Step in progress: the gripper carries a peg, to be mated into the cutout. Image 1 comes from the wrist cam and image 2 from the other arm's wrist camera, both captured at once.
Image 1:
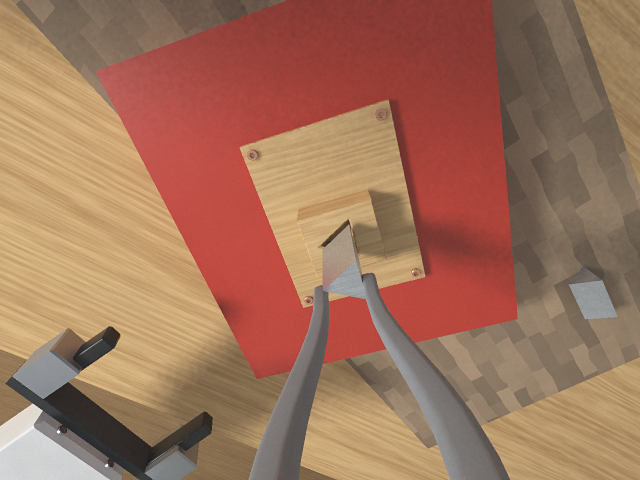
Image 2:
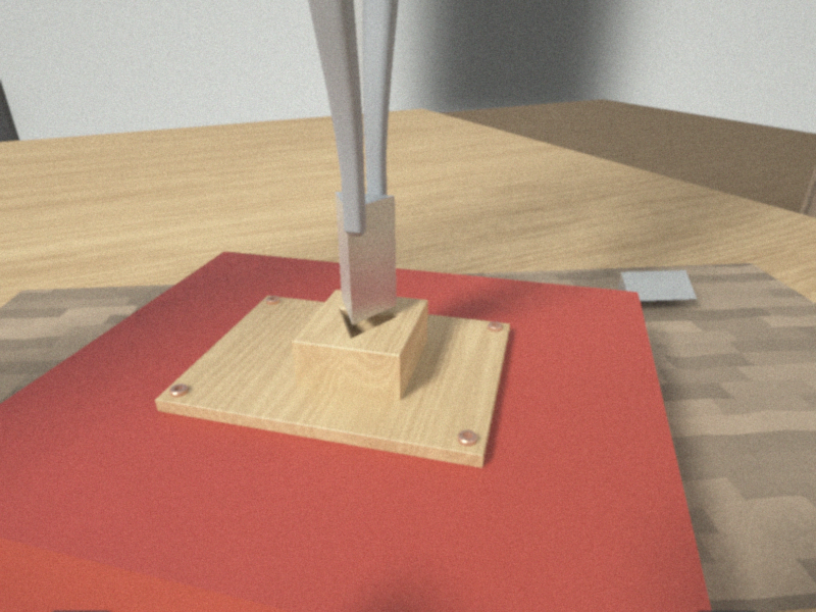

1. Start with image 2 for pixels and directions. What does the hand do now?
It's lined up and straight, so slide it straight in.
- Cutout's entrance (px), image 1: (342, 240)
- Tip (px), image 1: (343, 244)
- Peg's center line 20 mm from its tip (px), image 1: (345, 262)
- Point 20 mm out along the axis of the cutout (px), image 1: (345, 258)
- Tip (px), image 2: (363, 309)
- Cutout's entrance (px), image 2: (364, 318)
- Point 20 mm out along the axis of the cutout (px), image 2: (361, 266)
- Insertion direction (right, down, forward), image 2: [0.01, 0.88, 0.47]
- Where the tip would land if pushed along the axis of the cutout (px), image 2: (364, 318)
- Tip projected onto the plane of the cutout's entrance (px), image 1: (342, 240)
